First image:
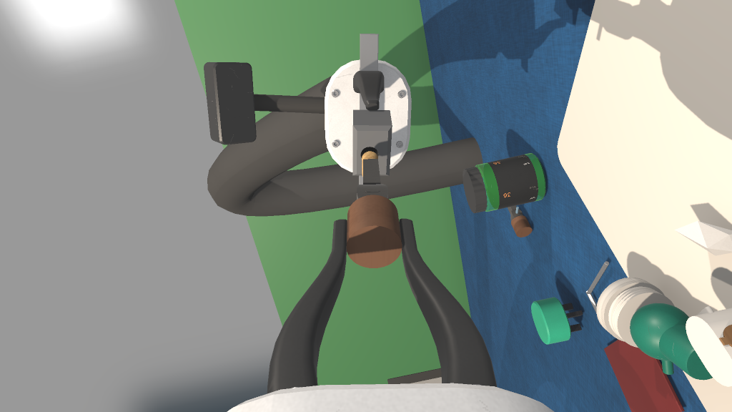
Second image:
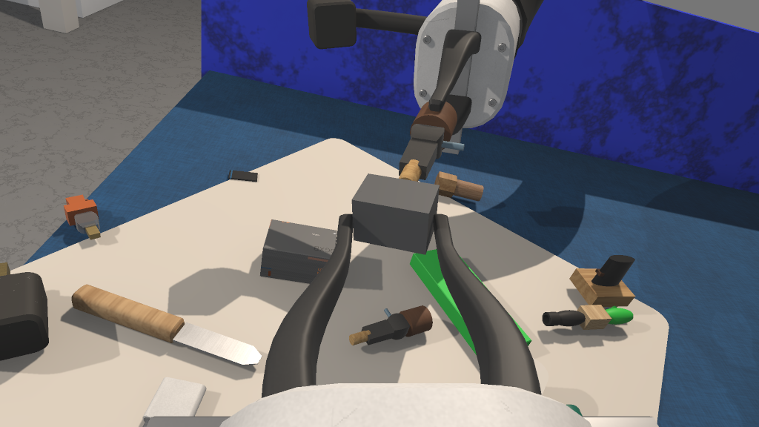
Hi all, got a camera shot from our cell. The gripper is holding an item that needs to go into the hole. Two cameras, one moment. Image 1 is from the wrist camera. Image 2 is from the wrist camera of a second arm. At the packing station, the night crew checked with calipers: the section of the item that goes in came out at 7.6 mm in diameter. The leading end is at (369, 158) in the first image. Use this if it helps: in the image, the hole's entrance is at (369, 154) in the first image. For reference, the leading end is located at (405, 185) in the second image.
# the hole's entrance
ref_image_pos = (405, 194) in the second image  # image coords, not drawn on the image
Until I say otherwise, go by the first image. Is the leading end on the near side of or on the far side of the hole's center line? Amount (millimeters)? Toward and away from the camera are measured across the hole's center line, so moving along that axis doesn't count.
near side, 2 mm
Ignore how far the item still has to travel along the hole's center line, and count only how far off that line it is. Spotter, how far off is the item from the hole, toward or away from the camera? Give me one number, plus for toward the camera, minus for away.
+2 mm
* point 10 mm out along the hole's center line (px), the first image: (370, 165)
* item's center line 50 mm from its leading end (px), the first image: (373, 222)
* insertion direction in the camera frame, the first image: [-0.02, -0.58, 0.81]
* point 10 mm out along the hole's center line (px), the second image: (412, 181)
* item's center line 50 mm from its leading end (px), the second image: (431, 130)
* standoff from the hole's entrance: 6 mm
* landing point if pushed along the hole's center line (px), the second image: (401, 194)
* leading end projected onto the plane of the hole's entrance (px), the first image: (369, 151)
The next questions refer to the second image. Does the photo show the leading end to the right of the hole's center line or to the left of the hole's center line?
left
